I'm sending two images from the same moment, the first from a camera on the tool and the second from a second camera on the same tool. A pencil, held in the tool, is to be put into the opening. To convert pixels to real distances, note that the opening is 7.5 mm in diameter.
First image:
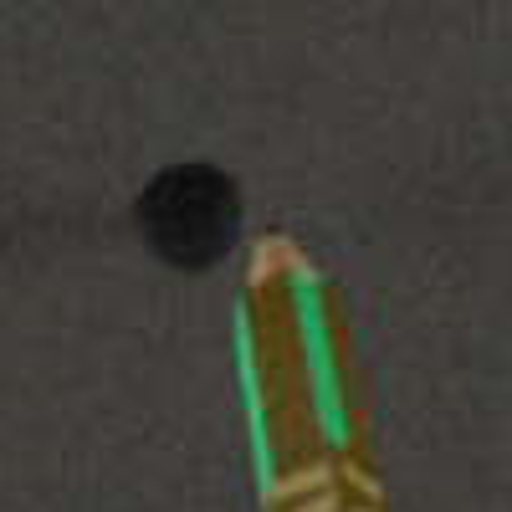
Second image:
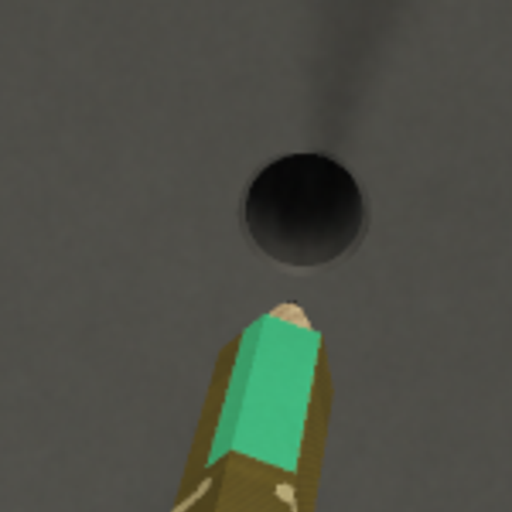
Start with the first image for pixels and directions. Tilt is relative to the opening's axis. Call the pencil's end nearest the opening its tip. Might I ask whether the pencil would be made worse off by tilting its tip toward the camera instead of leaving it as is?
Yes

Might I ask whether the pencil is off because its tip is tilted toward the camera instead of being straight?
Yes

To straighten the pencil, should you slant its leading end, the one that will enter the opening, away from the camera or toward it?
away

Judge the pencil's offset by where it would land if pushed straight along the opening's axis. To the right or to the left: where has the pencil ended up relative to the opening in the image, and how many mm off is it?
To the right, 5.1 mm

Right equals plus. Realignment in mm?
-5.1 mm

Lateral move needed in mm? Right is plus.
-5.1 mm
